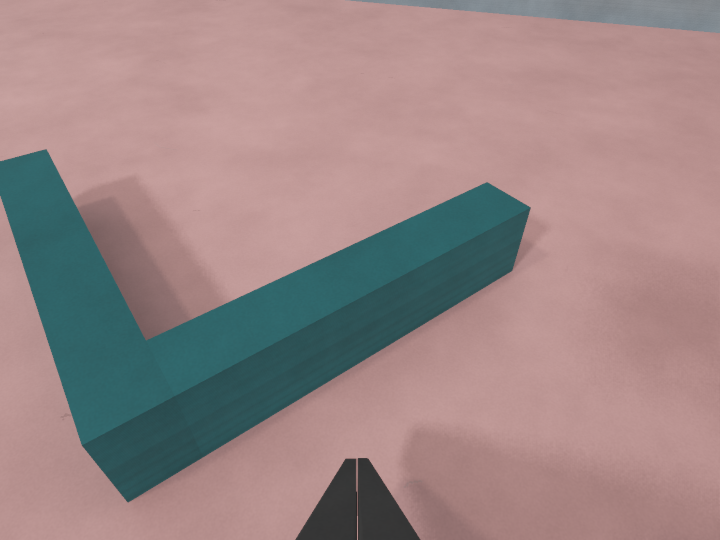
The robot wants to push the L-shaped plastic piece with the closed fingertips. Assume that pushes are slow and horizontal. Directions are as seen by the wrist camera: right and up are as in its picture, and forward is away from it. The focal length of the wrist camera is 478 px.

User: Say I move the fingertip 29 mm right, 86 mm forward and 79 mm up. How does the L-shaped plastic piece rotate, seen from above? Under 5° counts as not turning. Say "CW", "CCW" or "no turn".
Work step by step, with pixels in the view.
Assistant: The push goes from (357, 472) to (426, 204).
In the view, it goes mostly up.
The center of mass is at (210, 291). Projected to the push's height, it's at (205, 274).
The push's line passes right of the center of mass.
Pushing up, right of the center of mass, turns it counterclockwise.
Answer: CCW
